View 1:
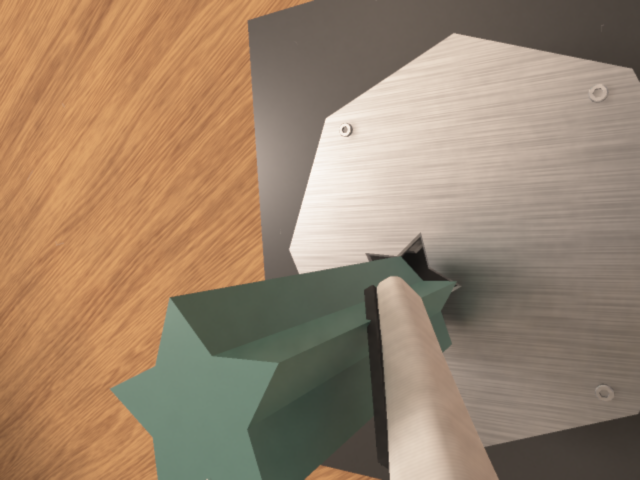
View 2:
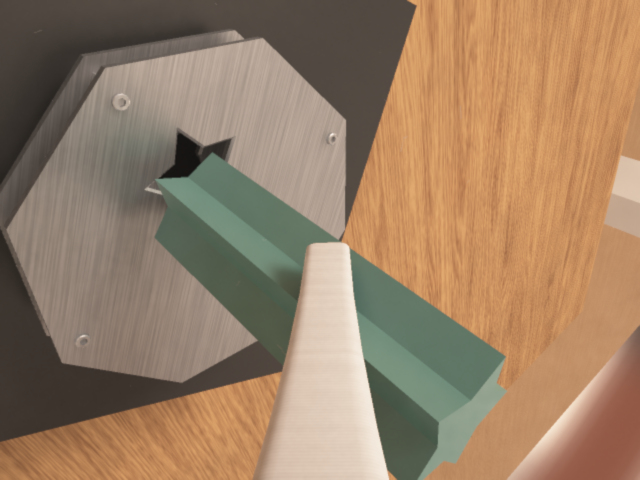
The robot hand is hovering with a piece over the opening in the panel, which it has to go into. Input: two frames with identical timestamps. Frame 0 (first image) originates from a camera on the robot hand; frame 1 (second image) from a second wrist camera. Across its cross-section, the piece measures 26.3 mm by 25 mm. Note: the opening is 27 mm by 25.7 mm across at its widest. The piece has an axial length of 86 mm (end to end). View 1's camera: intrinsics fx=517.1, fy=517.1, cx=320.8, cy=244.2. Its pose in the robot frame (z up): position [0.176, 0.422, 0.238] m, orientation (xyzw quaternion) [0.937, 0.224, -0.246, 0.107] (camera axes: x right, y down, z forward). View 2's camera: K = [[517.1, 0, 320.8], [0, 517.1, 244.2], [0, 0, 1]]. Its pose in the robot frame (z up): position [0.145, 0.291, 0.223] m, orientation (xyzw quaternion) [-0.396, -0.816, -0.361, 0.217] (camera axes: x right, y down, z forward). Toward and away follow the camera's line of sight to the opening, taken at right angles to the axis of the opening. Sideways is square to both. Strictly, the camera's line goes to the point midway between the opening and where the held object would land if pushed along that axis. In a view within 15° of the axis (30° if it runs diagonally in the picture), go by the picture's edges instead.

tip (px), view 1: (412, 306)
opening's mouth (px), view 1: (406, 284)
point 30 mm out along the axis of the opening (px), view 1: (359, 304)
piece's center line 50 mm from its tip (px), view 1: (329, 347)
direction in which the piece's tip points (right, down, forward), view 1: [0.45, -0.04, 0.89]
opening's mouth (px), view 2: (198, 176)
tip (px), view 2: (194, 201)
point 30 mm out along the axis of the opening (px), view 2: (259, 218)
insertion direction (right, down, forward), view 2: [-0.64, -0.42, 0.64]
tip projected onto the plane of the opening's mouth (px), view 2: (180, 190)
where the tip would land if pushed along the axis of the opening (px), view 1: (422, 301)
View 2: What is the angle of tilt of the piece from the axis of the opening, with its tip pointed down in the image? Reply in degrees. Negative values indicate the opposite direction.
-2
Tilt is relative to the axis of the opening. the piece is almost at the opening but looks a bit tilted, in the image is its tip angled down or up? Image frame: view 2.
its tip is angled up.
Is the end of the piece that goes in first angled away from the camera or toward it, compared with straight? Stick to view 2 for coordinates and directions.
toward
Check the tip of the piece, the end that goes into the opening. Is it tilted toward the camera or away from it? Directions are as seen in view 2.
Toward the camera
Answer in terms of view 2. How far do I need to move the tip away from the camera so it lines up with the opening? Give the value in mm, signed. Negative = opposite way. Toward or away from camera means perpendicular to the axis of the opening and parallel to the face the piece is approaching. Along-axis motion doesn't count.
1.9
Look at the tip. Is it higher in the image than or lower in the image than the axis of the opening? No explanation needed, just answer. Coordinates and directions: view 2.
lower
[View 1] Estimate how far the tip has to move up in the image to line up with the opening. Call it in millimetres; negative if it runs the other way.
6.0
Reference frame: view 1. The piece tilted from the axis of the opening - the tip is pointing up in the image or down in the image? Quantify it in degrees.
down, 1°
